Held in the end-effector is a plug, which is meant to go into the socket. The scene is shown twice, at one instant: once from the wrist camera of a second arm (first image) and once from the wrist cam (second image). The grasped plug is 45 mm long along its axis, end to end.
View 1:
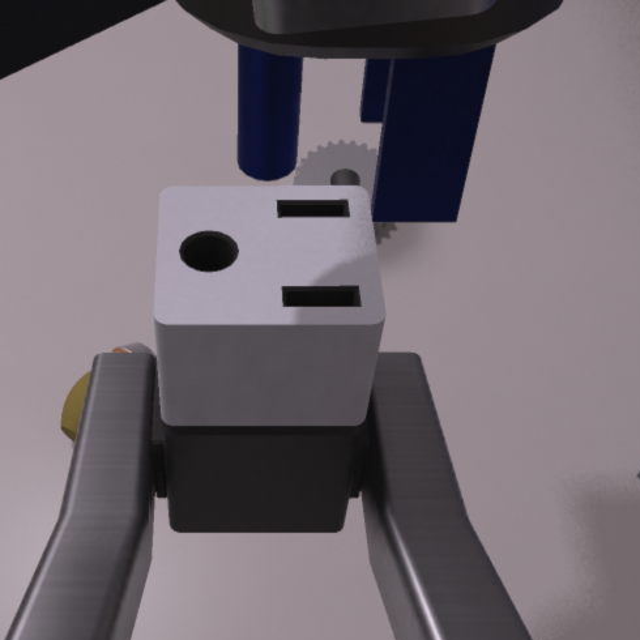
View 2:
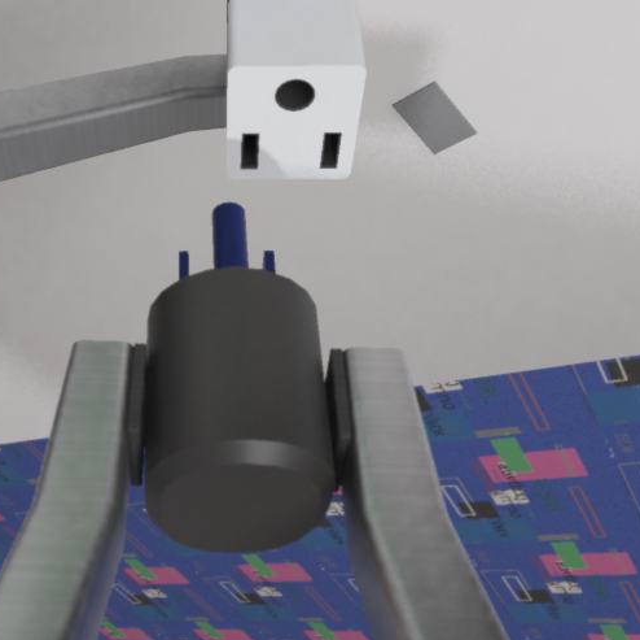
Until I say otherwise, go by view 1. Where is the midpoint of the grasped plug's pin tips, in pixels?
(340, 167)
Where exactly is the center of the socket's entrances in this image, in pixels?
(266, 250)
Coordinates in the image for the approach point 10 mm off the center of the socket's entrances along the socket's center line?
(270, 173)
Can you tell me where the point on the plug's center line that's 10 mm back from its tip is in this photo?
(351, 55)
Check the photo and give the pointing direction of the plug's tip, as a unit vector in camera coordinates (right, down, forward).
[0.03, 0.65, 0.76]
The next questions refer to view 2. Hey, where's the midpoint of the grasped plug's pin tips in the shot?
(226, 239)
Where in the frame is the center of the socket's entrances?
(292, 126)
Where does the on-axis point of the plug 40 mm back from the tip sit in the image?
(237, 478)
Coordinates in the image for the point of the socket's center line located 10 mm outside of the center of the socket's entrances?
(294, 172)
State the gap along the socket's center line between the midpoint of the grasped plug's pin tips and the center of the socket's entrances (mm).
19.0 mm
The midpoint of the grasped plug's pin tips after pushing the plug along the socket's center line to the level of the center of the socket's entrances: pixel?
(226, 150)
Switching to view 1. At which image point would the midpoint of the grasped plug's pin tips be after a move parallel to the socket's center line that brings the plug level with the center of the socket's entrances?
(320, 324)
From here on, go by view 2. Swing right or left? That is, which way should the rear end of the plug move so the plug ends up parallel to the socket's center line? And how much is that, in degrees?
left, 2.0°
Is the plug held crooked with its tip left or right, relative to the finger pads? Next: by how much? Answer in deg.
left, 2.2°
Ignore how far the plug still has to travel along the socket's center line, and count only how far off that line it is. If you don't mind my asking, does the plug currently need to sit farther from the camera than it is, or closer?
closer
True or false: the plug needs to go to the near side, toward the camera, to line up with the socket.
True
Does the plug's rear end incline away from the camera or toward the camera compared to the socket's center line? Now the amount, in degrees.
toward, 0.6°
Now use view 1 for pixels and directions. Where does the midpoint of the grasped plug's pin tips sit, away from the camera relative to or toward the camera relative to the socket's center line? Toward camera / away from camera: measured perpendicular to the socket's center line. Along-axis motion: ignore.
toward
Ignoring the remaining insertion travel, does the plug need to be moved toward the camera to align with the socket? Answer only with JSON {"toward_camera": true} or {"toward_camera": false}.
{"toward_camera": false}
